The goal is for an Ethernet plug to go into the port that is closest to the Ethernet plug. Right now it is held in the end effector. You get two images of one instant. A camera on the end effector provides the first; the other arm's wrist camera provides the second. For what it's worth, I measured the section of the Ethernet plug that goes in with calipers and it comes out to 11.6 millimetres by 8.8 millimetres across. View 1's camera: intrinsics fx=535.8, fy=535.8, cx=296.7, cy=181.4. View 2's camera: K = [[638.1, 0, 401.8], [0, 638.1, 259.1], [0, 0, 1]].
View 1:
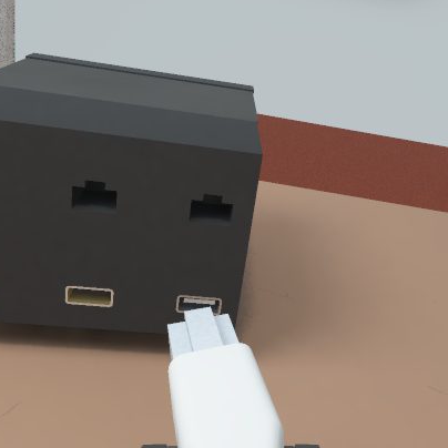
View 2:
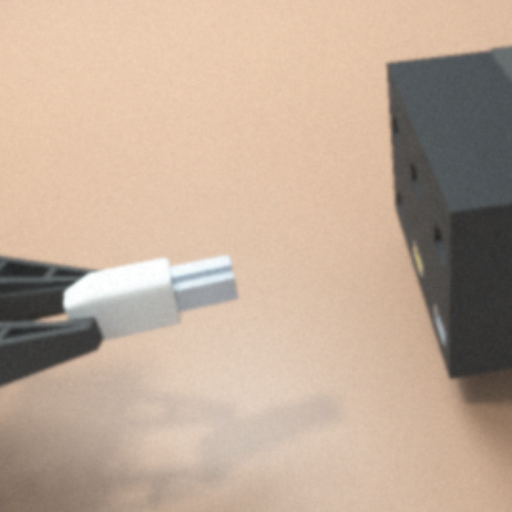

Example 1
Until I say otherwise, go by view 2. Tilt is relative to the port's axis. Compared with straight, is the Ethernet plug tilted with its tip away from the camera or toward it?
It's tilted with its tip away from the camera.
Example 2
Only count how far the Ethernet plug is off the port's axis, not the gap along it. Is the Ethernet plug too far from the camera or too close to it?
Too far from the camera, by 0.7 mm.
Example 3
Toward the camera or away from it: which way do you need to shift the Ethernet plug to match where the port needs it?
Toward
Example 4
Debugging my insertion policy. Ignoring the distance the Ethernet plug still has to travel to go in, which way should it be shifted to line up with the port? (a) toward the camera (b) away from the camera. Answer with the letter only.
a
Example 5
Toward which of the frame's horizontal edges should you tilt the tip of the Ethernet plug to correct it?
Toward the bottom edge
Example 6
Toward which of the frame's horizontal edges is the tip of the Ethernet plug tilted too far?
Toward the top edge
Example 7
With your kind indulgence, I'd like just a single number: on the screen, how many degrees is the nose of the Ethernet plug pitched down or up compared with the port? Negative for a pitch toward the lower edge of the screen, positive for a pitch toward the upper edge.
+4°
